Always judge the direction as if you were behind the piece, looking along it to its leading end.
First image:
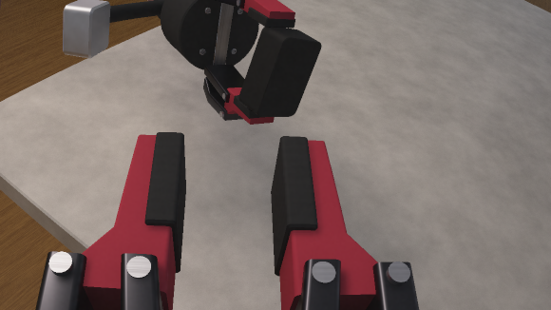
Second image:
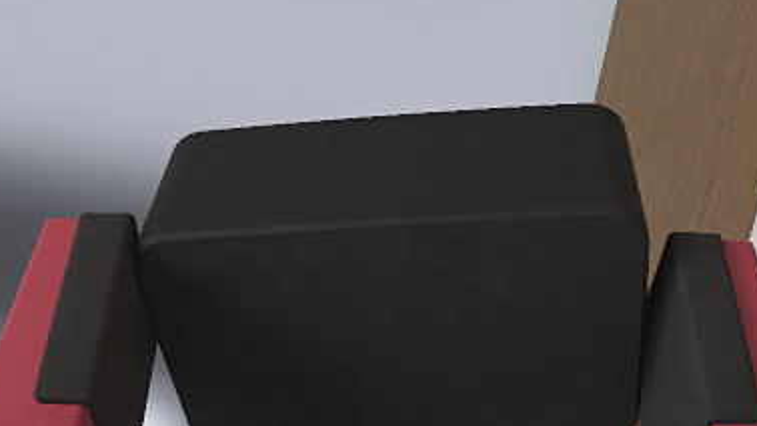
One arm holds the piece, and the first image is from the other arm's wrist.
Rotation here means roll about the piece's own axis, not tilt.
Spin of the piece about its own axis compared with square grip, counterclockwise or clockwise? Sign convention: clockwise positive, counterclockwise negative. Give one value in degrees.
-9.0

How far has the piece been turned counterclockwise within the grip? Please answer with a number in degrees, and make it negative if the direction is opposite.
9.0
